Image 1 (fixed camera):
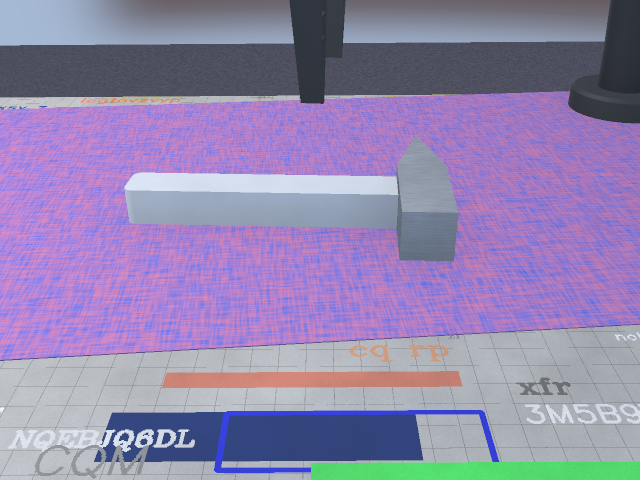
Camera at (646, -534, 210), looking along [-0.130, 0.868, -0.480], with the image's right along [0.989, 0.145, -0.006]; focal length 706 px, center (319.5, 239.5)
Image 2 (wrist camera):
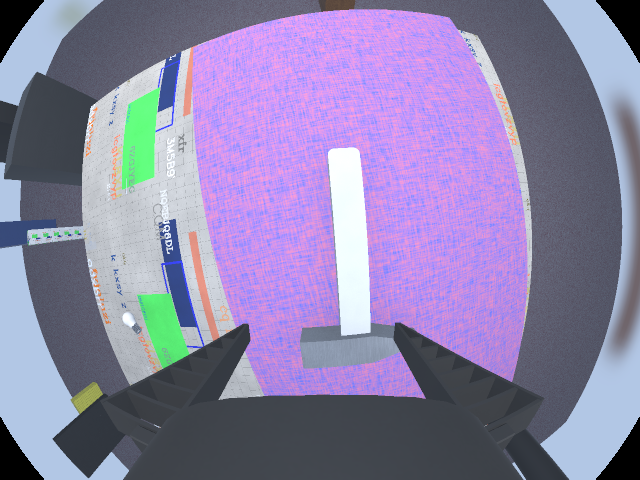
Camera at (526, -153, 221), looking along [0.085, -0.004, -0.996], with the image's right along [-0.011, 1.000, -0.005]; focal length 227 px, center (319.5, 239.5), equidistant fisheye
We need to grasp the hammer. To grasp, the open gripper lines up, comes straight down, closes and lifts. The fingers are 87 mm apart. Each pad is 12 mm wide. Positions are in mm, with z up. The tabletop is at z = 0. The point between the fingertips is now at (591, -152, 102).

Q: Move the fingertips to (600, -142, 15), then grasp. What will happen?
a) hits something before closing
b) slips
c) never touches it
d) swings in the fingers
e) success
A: d

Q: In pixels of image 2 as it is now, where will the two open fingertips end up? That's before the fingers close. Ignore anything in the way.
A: (286, 299) and (376, 298)
